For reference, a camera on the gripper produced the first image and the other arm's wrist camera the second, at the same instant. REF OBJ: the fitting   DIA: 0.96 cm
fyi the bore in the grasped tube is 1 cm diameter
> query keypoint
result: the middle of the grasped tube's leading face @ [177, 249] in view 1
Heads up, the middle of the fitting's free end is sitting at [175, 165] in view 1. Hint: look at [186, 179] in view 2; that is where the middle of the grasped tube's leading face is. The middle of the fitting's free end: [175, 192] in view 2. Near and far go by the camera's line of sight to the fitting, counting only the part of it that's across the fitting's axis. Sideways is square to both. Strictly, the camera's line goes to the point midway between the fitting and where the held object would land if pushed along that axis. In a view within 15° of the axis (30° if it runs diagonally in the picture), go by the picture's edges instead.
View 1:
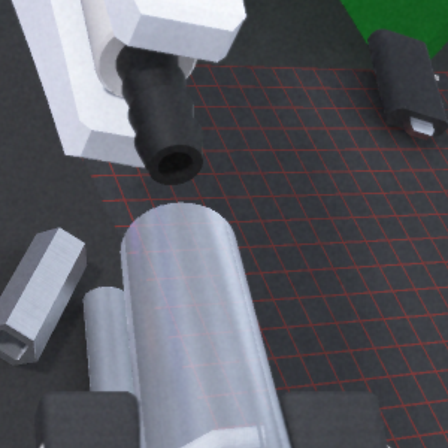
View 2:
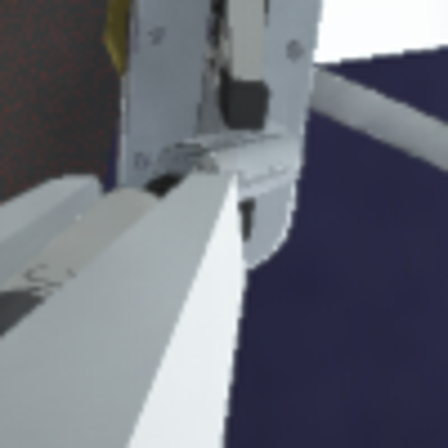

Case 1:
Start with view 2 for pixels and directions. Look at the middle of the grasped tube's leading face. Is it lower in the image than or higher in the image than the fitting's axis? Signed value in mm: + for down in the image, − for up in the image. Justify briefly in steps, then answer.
Leading end at [186, 179], fitting at [175, 192]
Gap along the axis ≈ 14.5 mm
Pushed straight on, it lands at [165, 201]
Its miss has a component of 9.1 px down in the image
Scale that way ≈ 5.53 px/mm
Offset = 9.1 / 5.53 = 1.6 mm
Answer: 1.6

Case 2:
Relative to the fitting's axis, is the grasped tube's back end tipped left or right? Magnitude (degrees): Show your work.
Leading end at [186, 179]
30 mm back along its center line: [244, 163]
If it were straight, that would be at [221, 142]
The difference has a component of 23.0 px right
At about 4.49 px/mm, that's 23.0 / 4.49 = 5.1 mm
Its back end leans asin(5.1 / 30) = 10° that way, so its leading end points left
Answer: 10° right

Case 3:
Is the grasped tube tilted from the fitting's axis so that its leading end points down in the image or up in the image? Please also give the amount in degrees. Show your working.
Leading end at [186, 179]
30 mm back along its center line: [244, 163]
If it were straight, that would be at [221, 142]
The difference has a component of 19.9 px down in the image
At about 4.51 px/mm, that's 19.9 / 4.51 = 4.4 mm
Its back end leans asin(4.4 / 30) = 8° that way, so its leading end points up in the image
Answer: 8° up

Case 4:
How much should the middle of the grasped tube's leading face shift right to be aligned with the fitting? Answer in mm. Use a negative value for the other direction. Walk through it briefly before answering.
Leading end at [186, 179], fitting at [175, 192]
Gap along the axis ≈ 14.5 mm
Pushed straight on, it lands at [165, 201]
Its miss has a component of 11.5 px left
Scale that way ≈ 5.45 px/mm
Offset = 11.5 / 5.45 = 2.1 mm
Answer: 2.1

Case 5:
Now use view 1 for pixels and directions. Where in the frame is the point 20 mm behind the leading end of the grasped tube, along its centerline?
[195, 348]

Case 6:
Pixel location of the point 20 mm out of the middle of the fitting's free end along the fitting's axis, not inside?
[204, 271]

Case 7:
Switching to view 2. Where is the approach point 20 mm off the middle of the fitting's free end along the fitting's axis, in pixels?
[203, 163]

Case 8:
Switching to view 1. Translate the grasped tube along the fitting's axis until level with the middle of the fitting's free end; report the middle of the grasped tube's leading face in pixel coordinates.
[158, 174]
